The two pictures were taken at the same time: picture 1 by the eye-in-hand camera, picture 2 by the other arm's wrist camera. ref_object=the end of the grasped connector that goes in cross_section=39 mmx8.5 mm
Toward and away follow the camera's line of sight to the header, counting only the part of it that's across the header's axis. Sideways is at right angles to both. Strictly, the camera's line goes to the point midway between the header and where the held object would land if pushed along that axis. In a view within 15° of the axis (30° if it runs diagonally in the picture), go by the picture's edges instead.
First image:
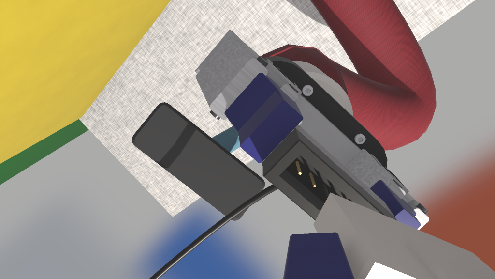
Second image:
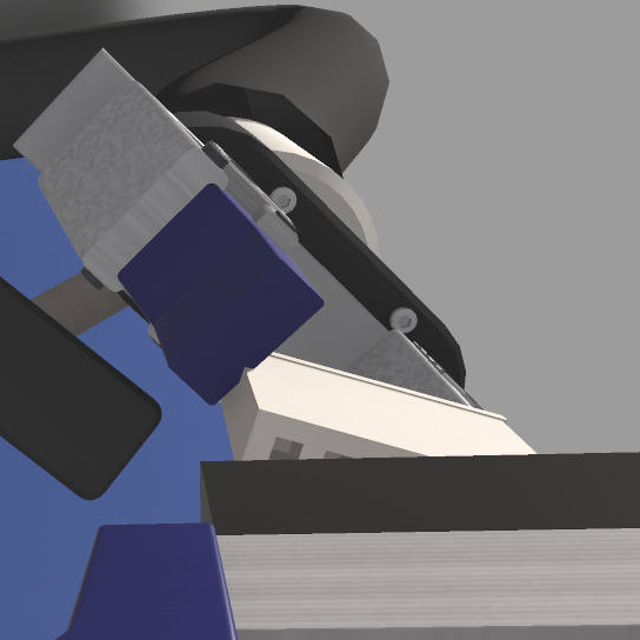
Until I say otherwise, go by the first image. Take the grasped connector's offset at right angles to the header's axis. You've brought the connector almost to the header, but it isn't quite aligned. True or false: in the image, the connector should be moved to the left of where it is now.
True
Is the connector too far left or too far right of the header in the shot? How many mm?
Right, 9 mm
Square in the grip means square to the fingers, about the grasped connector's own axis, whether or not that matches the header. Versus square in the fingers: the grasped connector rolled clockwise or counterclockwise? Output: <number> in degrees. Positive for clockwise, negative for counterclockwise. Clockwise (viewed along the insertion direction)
29
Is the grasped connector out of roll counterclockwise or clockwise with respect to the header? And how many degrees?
17° counterclockwise
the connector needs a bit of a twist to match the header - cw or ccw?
cw
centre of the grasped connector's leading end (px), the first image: x=394, y=238
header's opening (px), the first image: x=337, y=207
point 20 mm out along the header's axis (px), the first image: x=352, y=243
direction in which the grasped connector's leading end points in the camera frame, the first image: [-0.05, -0.25, 0.97]
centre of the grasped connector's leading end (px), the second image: x=410, y=487
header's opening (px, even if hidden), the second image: x=457, y=531
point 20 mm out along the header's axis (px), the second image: x=392, y=435
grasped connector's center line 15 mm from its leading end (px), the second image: x=379, y=440
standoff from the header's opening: 24 mm
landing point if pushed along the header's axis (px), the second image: x=490, y=614
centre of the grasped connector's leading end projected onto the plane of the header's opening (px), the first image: x=367, y=194
